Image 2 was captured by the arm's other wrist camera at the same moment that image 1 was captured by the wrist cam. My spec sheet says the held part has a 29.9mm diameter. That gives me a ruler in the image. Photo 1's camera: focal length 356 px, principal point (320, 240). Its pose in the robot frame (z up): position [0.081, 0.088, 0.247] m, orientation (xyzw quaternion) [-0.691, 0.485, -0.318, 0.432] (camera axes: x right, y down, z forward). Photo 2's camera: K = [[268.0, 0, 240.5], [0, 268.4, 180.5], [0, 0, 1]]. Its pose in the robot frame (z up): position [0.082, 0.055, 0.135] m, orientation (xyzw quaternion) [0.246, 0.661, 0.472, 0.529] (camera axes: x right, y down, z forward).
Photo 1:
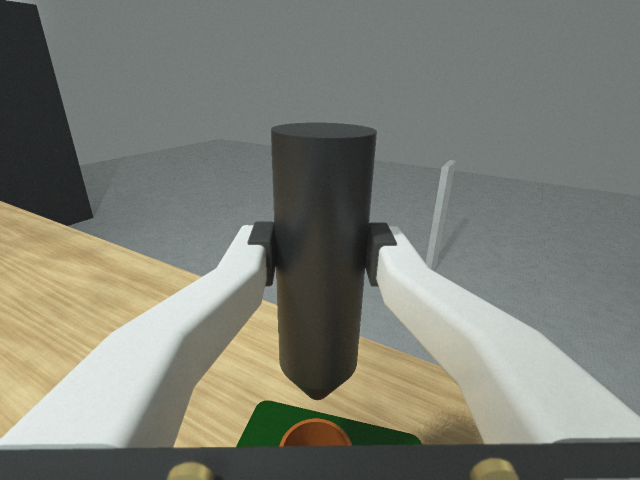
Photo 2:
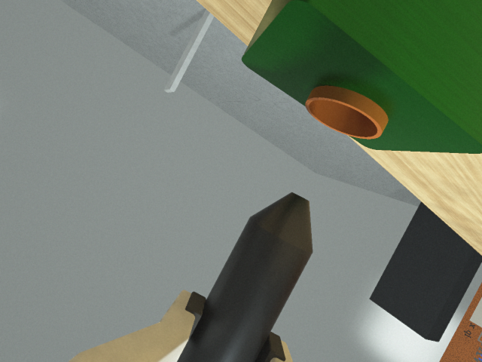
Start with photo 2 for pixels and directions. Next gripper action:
It's lined up and straight, so guide it straight in.

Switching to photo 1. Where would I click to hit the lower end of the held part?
(317, 391)

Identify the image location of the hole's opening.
(315, 451)

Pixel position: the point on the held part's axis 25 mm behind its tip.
(318, 343)

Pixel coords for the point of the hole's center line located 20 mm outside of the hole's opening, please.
(316, 420)

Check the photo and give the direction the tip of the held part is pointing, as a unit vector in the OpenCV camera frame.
[-0.02, 0.91, 0.42]

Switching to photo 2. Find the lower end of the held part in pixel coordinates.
(300, 196)

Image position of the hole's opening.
(341, 119)

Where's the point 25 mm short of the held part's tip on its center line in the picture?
(272, 248)

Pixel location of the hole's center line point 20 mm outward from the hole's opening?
(319, 161)

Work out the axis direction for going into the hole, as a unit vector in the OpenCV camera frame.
[0.47, -0.88, -0.01]

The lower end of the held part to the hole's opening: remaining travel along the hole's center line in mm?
37 mm

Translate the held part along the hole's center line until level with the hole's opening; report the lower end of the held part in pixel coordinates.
(341, 119)

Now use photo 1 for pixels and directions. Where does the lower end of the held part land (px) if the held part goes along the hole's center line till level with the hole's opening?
(316, 451)

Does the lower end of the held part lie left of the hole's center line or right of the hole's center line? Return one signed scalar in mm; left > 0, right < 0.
0
